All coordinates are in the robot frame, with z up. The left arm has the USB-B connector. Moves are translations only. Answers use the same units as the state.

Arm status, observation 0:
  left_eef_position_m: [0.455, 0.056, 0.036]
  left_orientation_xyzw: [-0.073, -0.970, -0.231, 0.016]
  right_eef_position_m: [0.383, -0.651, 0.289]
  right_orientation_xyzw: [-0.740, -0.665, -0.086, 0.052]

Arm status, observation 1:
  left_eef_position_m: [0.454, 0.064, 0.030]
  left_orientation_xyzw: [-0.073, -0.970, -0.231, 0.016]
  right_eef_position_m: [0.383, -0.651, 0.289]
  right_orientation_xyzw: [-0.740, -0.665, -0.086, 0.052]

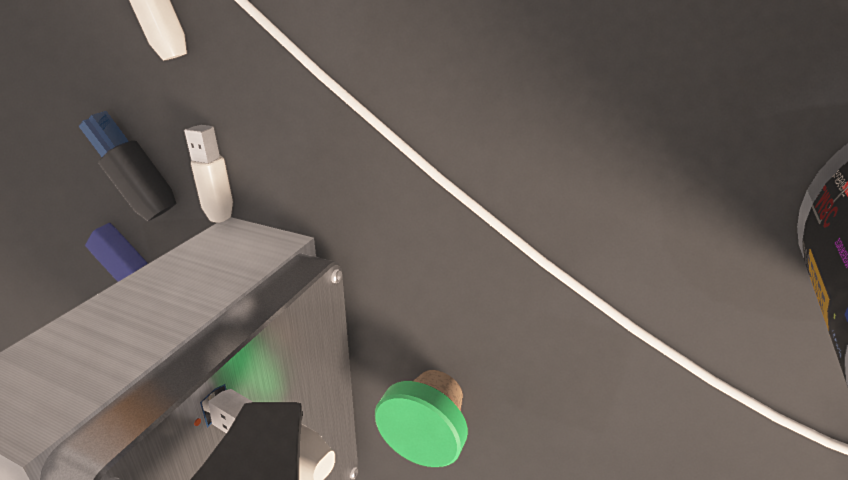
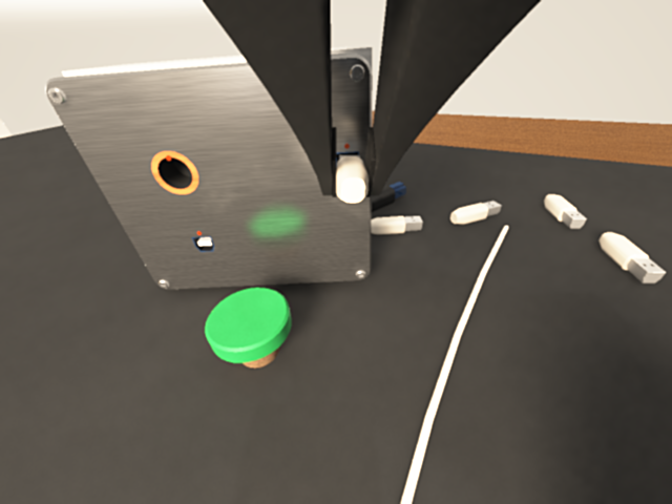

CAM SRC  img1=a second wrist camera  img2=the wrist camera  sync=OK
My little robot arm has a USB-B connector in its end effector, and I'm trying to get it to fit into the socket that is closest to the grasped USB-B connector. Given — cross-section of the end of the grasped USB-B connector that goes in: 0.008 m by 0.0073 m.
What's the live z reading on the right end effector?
0.289
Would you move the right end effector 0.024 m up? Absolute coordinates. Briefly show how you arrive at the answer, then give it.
Now at [0.383, -0.651, 0.289]
Move by [0.000, 0.000, 0.024]
x: 0.383 + 0.000 = 0.383
y: -0.651 + 0.000 = -0.651
z: 0.289 + 0.024 = 0.313
=> [0.383, -0.651, 0.313]
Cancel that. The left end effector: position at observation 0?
[0.455, 0.056, 0.036]
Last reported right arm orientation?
[-0.740, -0.665, -0.086, 0.052]
